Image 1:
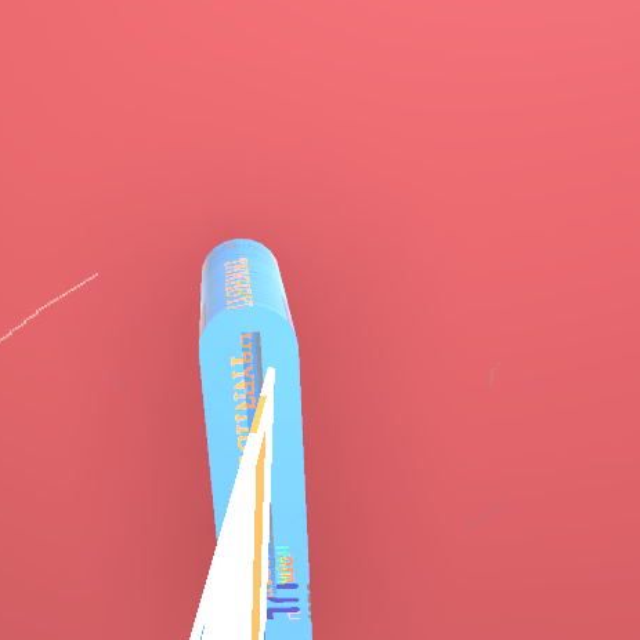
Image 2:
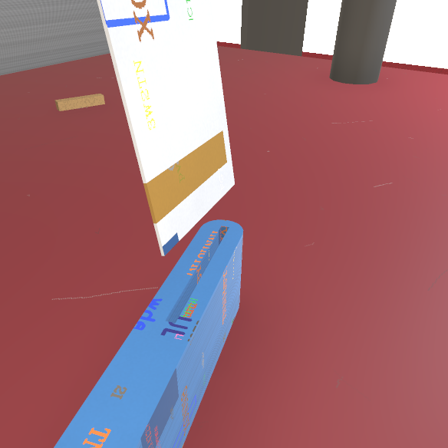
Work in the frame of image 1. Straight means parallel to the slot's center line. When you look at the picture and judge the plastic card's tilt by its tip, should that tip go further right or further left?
The tip should go further left.
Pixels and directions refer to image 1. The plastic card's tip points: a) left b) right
b
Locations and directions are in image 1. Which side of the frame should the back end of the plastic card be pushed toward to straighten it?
Right
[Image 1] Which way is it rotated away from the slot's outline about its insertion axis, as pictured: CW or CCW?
CW
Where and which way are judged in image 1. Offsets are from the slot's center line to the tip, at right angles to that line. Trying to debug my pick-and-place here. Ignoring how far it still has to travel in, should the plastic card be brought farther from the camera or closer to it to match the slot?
Farther
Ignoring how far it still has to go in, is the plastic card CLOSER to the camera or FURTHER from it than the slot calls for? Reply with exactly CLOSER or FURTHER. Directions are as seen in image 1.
CLOSER
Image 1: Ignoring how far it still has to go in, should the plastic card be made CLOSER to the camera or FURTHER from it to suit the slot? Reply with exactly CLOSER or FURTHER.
FURTHER
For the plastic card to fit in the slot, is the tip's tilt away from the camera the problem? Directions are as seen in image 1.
Yes
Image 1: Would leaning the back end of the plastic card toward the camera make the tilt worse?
Yes
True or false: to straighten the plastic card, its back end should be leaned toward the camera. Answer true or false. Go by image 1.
false
